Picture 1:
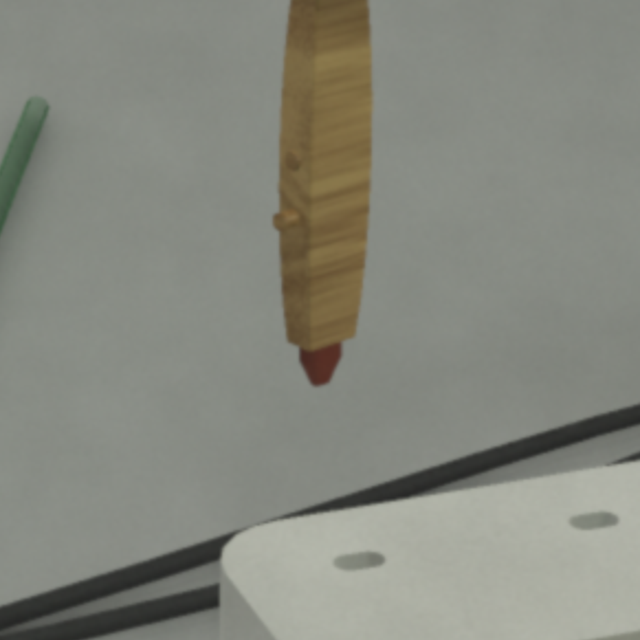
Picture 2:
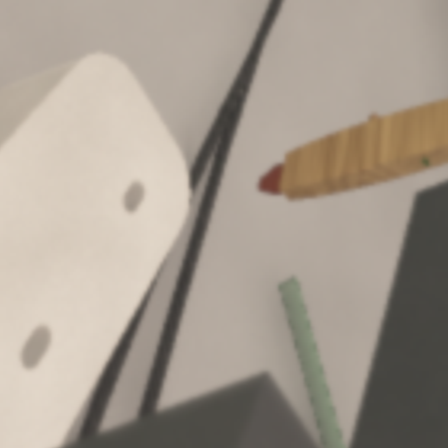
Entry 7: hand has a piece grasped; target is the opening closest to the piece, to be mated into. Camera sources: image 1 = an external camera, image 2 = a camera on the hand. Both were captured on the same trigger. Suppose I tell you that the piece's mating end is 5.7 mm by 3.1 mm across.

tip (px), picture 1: (320, 383)
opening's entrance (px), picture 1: (359, 560)
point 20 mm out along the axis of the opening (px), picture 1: (364, 410)
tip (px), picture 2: (260, 184)
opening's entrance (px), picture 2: (134, 196)
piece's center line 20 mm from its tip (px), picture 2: (361, 155)
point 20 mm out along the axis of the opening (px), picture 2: (233, 161)
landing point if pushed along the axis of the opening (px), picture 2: (161, 219)
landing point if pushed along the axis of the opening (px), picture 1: (315, 535)
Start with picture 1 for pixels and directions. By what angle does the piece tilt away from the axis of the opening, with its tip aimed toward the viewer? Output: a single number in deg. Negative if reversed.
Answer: 3
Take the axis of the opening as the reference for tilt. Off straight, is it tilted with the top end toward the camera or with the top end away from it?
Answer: Top away
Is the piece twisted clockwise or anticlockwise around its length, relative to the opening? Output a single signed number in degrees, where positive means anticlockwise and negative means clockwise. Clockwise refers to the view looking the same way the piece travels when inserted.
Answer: 20
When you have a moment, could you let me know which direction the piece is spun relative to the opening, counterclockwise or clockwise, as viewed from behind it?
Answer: Counterclockwise
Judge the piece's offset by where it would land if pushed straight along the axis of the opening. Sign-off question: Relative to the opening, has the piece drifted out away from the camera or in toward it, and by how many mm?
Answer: Out away from the camera, 6.0 mm
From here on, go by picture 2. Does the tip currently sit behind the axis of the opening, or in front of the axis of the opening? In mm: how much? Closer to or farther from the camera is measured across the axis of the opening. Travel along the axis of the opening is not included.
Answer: 6.0 mm behind
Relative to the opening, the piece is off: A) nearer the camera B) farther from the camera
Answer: B
